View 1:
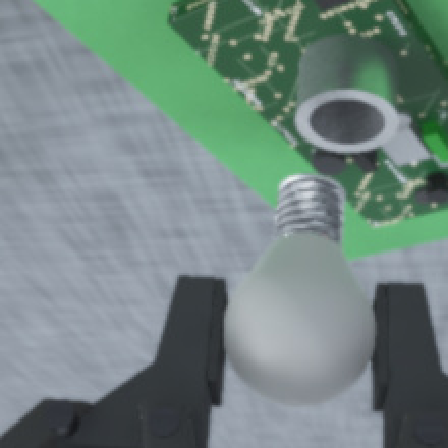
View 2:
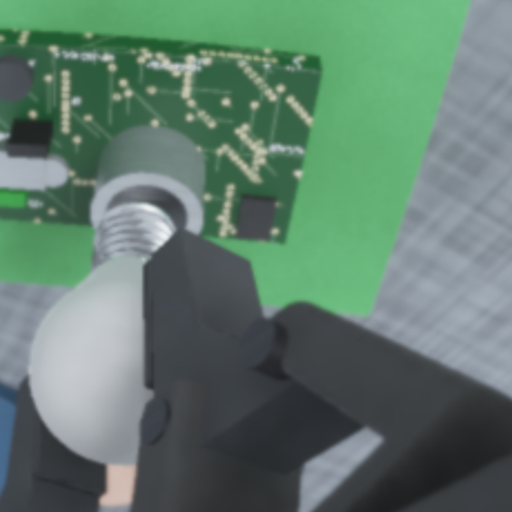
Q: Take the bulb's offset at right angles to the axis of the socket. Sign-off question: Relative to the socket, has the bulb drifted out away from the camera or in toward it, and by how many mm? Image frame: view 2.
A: In toward the camera, 7 mm

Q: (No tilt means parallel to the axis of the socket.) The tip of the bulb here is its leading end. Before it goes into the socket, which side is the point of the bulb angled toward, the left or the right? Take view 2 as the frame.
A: It's angled toward the left.

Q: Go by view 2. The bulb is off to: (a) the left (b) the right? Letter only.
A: a

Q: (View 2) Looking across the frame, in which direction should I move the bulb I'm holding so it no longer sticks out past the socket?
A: To the right.

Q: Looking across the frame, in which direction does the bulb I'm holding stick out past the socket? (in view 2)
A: To the left.
